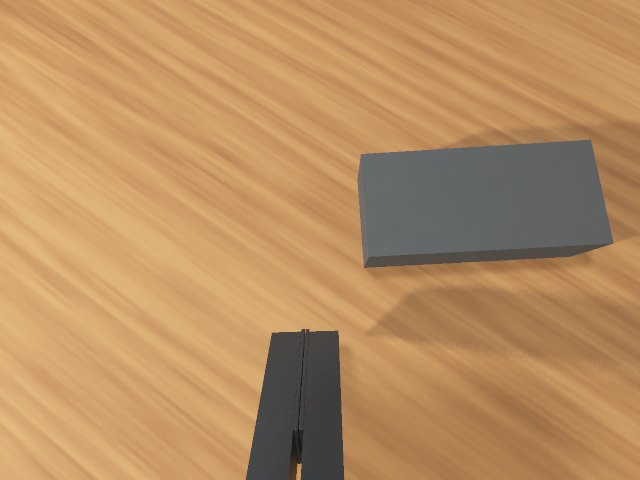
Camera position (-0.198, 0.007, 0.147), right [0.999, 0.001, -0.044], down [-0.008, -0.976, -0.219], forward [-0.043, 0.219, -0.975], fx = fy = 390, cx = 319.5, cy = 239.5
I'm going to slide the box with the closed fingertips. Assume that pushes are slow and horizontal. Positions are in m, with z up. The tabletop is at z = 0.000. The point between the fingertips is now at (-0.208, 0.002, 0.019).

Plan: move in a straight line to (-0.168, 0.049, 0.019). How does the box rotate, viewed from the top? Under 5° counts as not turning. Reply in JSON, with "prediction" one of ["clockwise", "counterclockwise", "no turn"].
{"prediction": "clockwise"}
